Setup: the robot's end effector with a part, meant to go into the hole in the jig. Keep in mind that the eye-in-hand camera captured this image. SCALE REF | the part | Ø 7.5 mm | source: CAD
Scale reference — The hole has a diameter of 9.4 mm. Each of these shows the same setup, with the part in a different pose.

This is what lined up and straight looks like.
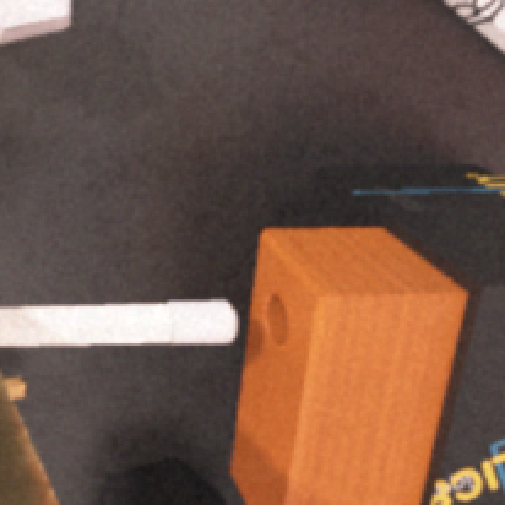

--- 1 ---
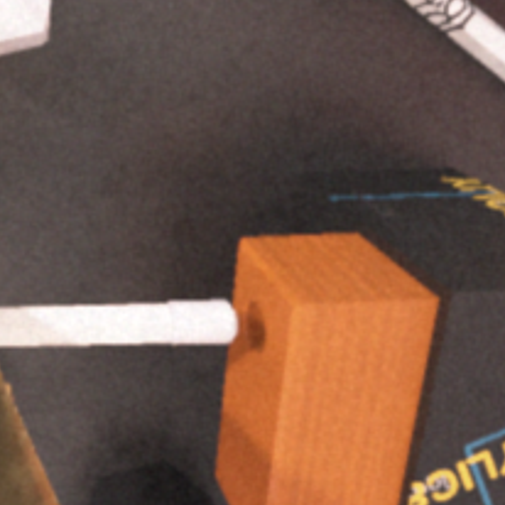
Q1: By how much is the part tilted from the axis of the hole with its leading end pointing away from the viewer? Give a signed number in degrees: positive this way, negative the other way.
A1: 0
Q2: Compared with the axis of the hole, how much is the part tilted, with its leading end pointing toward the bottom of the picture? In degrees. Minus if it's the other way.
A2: 1
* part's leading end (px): [231, 321]

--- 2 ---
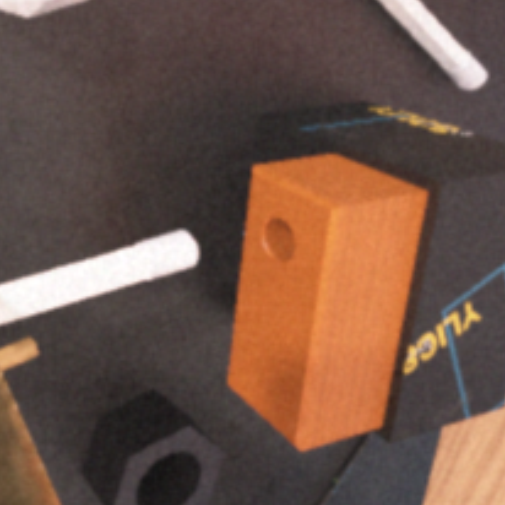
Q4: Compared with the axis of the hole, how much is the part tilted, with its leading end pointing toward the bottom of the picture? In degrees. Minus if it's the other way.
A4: -5
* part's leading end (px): [189, 247]

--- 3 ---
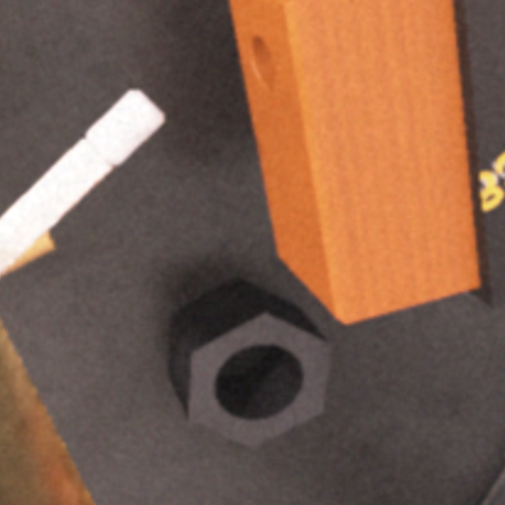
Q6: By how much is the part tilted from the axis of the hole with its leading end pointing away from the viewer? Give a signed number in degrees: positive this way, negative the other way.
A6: -10
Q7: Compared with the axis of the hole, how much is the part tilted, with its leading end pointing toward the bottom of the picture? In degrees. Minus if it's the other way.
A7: -28
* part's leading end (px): [150, 102]
